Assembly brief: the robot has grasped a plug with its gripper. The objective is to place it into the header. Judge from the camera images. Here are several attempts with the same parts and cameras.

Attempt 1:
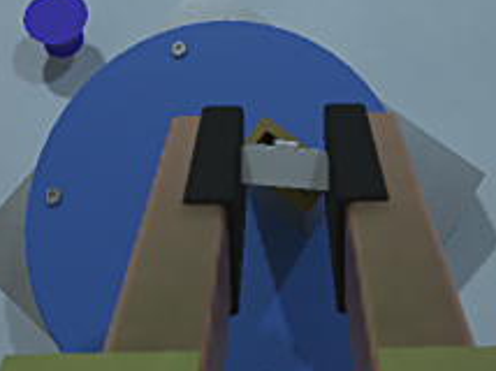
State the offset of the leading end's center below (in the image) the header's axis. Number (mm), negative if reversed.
0

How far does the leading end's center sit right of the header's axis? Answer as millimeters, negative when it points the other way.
0

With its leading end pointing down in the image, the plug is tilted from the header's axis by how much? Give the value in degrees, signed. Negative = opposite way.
-14

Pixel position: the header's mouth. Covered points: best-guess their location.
[285, 163]

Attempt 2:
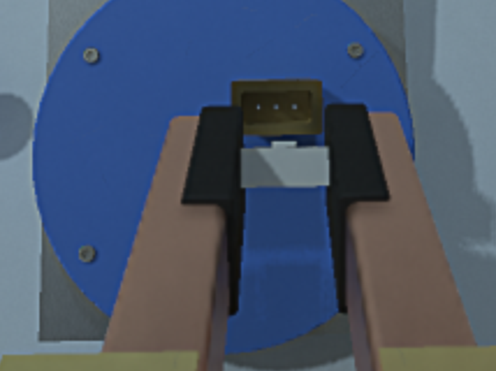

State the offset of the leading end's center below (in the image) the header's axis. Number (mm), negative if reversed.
12

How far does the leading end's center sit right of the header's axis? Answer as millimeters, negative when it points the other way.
2

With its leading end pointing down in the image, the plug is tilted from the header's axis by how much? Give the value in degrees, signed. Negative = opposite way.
5

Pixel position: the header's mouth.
[276, 107]

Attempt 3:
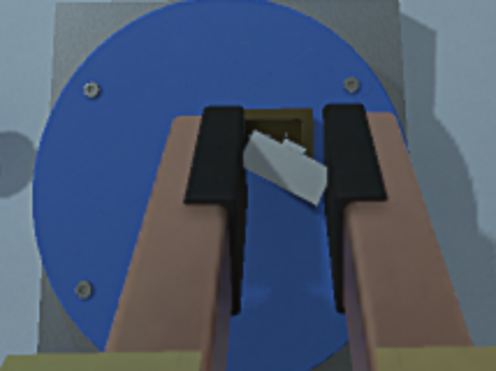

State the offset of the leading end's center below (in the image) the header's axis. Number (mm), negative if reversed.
6

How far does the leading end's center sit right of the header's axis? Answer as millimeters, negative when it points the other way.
4

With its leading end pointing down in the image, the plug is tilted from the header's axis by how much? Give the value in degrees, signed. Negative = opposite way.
0

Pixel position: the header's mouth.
[268, 135]

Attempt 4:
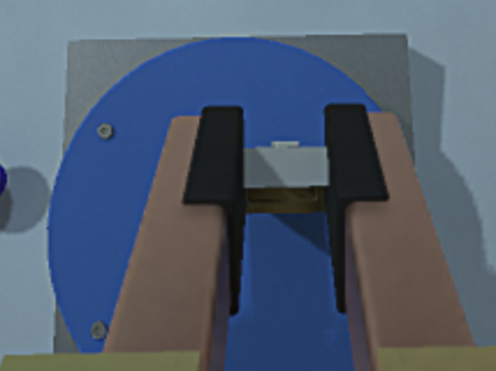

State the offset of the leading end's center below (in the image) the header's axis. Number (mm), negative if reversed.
-6

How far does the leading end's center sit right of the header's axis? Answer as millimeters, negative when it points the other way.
-1

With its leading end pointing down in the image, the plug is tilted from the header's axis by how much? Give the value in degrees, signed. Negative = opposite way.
0

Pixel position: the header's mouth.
[282, 185]

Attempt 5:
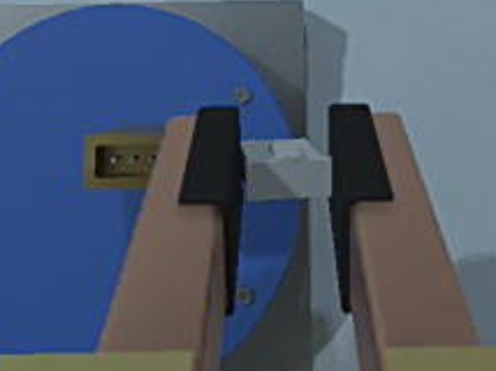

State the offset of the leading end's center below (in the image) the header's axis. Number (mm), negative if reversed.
-2

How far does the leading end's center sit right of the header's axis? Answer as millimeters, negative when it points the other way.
32

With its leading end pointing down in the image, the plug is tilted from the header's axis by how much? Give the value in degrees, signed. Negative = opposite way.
-7

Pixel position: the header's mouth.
[130, 160]

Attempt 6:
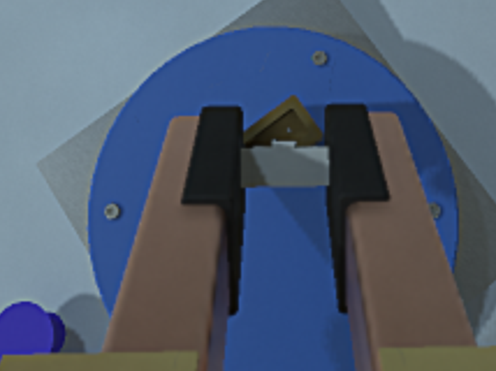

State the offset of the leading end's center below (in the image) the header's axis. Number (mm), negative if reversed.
5

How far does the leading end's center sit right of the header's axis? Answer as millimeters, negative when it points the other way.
3

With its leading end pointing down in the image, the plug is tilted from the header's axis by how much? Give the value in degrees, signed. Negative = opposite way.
-2

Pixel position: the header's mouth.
[273, 140]

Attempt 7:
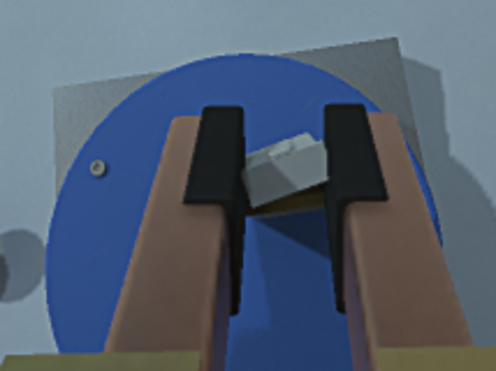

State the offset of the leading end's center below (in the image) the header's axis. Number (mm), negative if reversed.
-5

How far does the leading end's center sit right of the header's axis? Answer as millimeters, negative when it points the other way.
-1

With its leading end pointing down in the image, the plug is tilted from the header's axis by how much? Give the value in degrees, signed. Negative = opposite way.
-13

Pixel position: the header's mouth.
[285, 181]

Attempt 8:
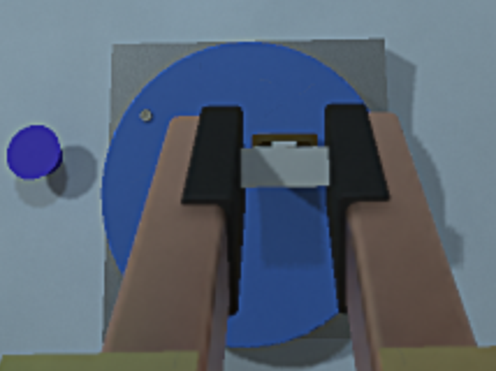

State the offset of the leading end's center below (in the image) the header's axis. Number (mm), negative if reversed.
0

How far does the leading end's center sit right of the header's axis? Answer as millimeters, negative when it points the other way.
0

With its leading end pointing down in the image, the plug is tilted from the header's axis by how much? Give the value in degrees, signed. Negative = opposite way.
0

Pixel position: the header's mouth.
[284, 153]
